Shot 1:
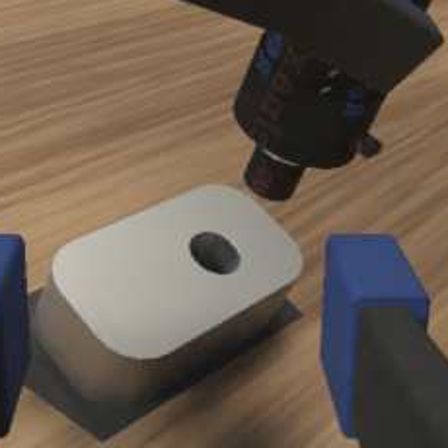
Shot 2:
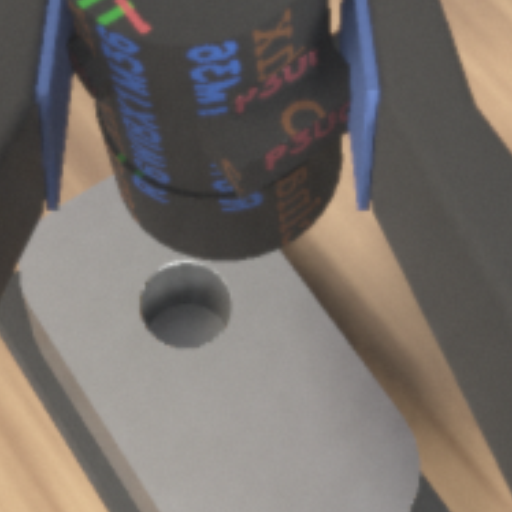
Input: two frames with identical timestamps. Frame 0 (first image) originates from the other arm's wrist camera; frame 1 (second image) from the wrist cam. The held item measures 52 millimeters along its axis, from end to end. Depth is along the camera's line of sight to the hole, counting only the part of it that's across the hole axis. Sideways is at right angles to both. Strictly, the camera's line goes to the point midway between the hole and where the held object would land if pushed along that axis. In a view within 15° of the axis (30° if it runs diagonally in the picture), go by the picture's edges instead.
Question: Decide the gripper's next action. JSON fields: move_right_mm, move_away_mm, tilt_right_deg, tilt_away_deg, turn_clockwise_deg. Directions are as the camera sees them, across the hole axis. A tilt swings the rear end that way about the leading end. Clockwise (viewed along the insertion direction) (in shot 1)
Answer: {"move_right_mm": -2.9, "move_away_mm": 5.1, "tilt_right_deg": 3, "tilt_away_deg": -5, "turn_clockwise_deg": 0}
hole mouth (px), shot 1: (215, 252)
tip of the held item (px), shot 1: (268, 184)
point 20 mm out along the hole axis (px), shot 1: (250, 184)
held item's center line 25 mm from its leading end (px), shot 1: (320, 71)
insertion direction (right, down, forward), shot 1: [-0.31, 0.73, 0.61]
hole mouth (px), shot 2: (186, 304)
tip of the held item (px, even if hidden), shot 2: (238, 212)
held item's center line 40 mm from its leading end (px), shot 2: (203, 10)
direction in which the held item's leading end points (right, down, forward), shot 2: [0.09, 0.55, 0.83]
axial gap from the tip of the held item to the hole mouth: 25.9 mm
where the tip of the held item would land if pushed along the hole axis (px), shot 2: (234, 305)
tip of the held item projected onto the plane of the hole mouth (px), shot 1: (219, 275)

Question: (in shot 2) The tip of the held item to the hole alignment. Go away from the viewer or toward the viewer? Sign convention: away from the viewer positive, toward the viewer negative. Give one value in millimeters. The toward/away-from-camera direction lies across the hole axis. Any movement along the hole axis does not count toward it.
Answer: 0.1
